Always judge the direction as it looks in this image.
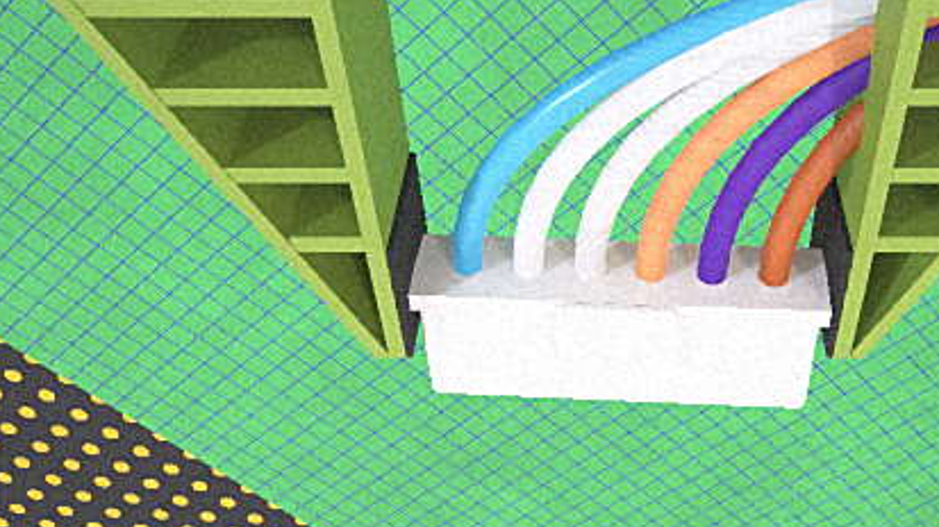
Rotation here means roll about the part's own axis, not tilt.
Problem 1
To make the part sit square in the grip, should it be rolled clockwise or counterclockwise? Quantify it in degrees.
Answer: 3 degrees counterclockwise
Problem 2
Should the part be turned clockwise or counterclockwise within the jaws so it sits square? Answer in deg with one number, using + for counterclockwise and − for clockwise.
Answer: 3
